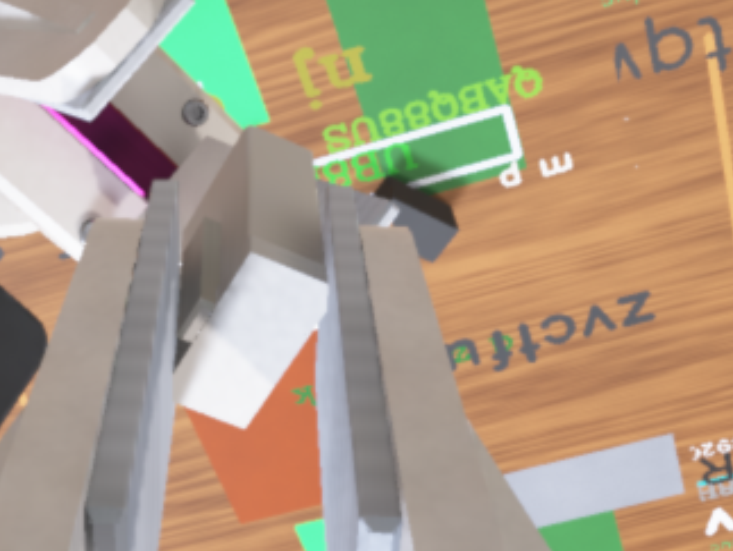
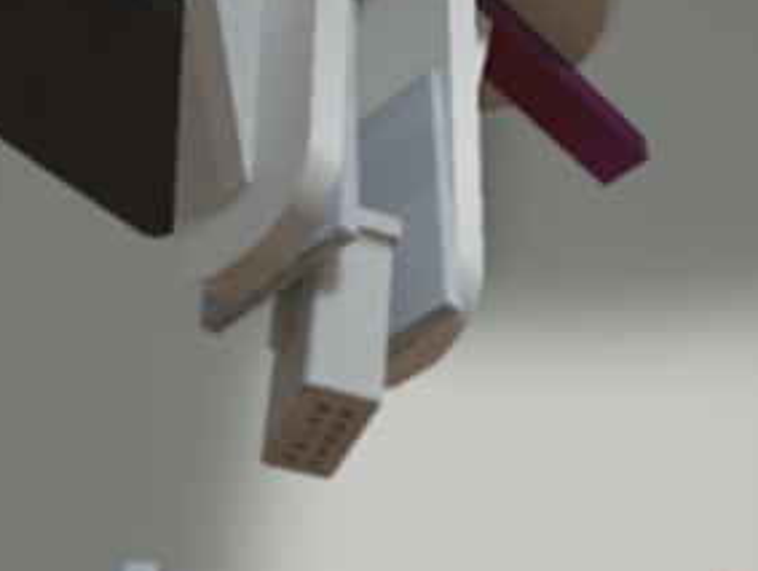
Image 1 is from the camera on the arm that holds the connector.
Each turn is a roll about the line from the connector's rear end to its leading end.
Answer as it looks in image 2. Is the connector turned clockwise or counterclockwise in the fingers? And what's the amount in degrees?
counterclockwise, 26°
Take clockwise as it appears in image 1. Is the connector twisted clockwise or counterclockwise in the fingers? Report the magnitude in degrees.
clockwise, 26°
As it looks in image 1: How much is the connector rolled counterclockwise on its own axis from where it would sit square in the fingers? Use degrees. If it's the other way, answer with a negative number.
-26
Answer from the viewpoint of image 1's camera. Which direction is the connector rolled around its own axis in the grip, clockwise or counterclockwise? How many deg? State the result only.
clockwise, 26°
